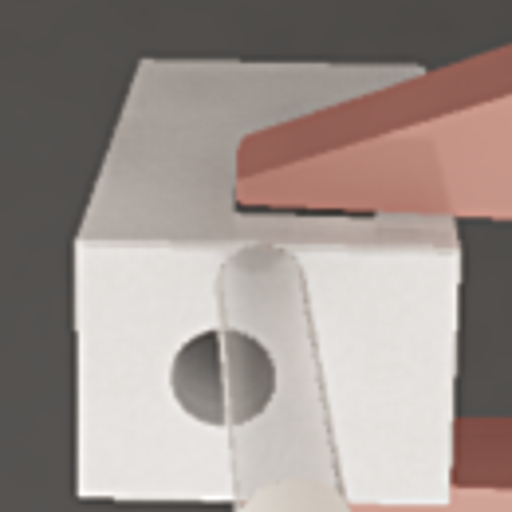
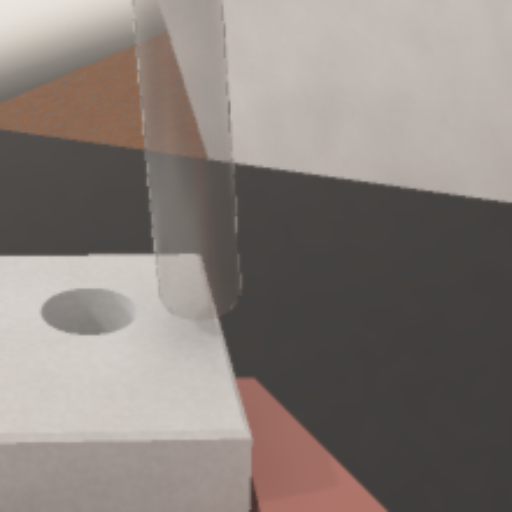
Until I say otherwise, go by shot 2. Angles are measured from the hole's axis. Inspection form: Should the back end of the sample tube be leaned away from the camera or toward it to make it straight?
The back end should be leaned 6.2° away from the camera.
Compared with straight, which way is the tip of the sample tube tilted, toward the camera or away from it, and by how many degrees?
Away from the camera, 6.2°
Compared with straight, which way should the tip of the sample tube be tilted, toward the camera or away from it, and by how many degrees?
Toward the camera, 6.2°
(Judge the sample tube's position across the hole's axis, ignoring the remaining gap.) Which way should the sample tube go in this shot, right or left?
It should go left.
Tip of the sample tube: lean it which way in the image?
Left
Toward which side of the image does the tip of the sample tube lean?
Right
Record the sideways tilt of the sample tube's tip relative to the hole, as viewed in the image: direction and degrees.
Right, 5.2°
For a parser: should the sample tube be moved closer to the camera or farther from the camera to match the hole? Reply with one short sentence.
It should be moved farther from the camera.
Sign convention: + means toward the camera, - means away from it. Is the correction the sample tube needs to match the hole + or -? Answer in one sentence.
The correction is -.
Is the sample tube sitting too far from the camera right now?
No
